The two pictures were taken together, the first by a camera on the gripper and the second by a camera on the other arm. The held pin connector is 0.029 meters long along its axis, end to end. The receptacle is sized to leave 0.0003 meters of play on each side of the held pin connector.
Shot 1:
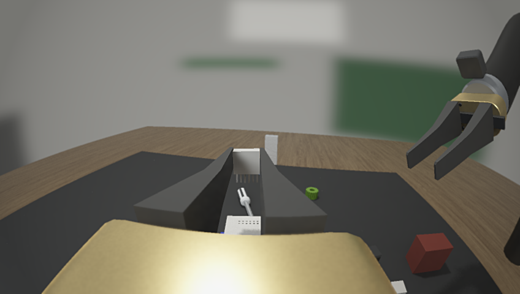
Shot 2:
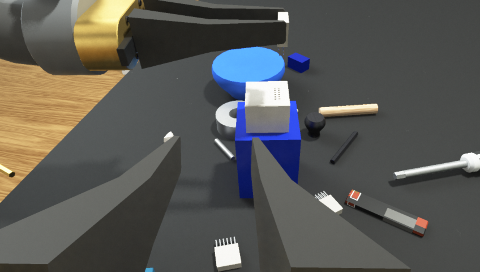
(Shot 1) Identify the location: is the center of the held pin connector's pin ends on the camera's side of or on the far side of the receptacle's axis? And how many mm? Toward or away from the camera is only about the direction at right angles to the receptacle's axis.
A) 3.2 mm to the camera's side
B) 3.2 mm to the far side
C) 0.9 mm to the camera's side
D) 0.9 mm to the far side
B
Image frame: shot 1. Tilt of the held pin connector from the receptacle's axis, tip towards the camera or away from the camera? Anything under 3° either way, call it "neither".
neither
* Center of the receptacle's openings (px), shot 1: (248, 222)
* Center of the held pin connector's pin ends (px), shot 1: (247, 181)
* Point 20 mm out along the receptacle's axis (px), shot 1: (248, 204)
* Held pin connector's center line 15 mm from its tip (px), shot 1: (246, 165)
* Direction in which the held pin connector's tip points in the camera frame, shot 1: [0.00, 0.97, 0.24]
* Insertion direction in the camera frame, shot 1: [-0.02, 0.97, 0.26]
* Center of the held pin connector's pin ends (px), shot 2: (281, 50)
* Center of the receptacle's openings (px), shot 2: (277, 93)
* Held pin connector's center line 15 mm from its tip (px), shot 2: (282, 33)
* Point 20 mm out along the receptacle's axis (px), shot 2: (277, 74)
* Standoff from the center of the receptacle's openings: 42.1 mm
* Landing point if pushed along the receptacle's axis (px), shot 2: (280, 92)
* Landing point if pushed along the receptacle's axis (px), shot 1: (247, 220)
